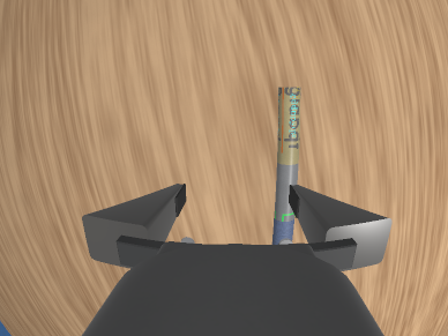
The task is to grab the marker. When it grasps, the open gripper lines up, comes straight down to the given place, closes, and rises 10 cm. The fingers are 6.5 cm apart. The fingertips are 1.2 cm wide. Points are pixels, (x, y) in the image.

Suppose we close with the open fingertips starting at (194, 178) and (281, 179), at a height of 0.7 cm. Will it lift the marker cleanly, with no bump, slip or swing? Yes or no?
No
